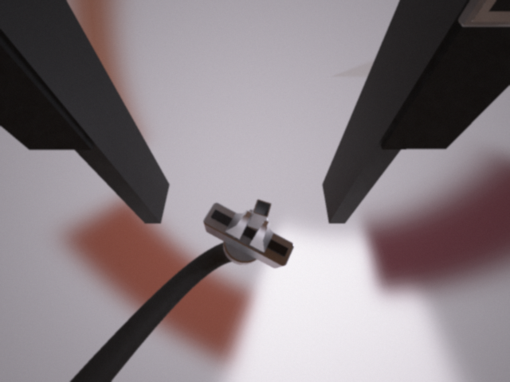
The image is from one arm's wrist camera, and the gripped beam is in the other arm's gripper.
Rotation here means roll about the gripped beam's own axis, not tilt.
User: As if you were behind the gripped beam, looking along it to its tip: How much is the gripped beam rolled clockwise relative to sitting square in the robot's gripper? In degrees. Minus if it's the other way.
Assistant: 10
